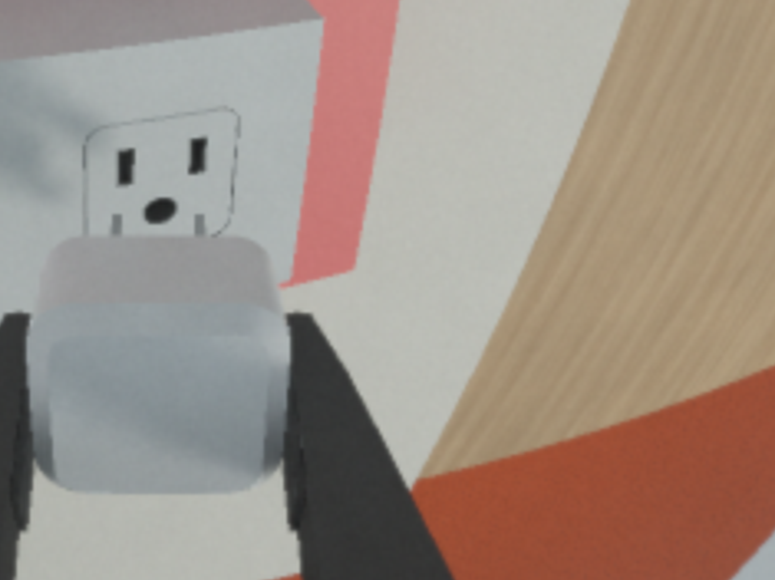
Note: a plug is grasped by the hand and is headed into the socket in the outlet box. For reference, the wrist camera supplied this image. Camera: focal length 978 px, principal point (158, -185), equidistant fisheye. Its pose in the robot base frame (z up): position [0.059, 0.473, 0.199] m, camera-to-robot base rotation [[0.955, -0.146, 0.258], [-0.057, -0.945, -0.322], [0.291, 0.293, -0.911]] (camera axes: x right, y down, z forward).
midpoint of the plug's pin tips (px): (158, 258)
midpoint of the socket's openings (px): (161, 185)
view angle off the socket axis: 42°
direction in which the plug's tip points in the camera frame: [0.00, -0.06, 1.00]
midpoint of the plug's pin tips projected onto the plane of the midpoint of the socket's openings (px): (131, 200)
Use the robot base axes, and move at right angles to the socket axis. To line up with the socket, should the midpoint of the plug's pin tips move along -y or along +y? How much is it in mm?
1.8 mm +y
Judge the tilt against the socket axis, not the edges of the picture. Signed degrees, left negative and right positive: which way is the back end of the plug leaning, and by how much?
-11°
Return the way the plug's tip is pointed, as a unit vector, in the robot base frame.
[0.27, -0.26, -0.93]
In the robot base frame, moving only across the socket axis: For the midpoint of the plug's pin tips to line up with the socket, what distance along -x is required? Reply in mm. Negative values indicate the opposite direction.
-5.3
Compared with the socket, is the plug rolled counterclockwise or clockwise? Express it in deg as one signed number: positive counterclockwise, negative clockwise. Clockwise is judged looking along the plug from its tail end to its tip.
-1
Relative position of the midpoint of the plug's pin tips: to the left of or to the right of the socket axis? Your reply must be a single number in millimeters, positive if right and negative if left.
-5.6
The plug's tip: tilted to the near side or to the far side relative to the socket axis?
far side
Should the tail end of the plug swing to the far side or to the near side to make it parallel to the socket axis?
far side
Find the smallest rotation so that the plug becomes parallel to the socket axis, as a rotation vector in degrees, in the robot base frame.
[15, 16, 0]
